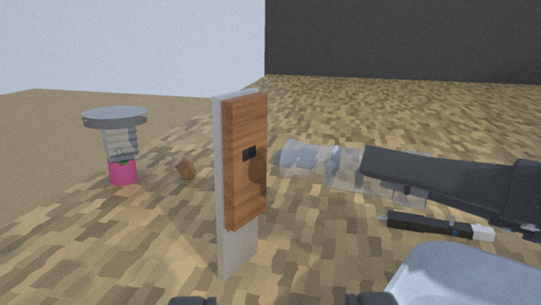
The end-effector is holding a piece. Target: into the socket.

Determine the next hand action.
Swing the piece's tail end 3.8° down in the image and 9.0° towards the camera, pivoting on its tip. Shift the piece 1.6 mm down in the image and 5.1 mm away from the camera. Then push it straight in.

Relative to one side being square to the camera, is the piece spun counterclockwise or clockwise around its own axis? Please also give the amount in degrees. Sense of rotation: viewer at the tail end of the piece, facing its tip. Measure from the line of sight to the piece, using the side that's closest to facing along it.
Counterclockwise, 19.0°

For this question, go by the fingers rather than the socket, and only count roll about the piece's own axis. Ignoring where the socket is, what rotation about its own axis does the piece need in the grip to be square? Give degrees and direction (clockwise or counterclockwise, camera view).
26.2° clockwise
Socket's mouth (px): (249, 153)
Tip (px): (277, 156)
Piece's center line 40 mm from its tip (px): (352, 168)
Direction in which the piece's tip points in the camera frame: [-0.92, -0.14, 0.36]
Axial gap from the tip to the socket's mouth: 21.4 mm
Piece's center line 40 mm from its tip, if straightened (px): (348, 173)
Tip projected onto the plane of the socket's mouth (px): (245, 149)
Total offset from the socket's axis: 5.4 mm
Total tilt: 9.8°
